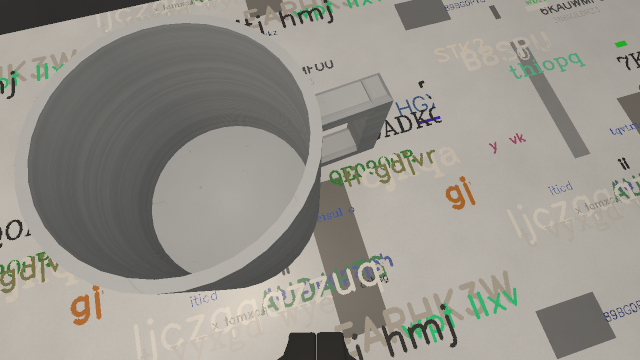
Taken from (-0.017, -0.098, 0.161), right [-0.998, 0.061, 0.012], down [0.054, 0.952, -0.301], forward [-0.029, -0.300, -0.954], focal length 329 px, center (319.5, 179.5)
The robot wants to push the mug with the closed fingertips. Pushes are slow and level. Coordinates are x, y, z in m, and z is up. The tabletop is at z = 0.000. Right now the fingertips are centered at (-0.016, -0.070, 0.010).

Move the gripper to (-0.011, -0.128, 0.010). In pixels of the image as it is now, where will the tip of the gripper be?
(300, 217)

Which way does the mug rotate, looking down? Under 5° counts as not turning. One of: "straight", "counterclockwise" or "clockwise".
counterclockwise

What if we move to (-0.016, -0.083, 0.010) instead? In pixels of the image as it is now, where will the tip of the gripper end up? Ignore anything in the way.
(314, 320)

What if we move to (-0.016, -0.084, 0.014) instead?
(314, 318)
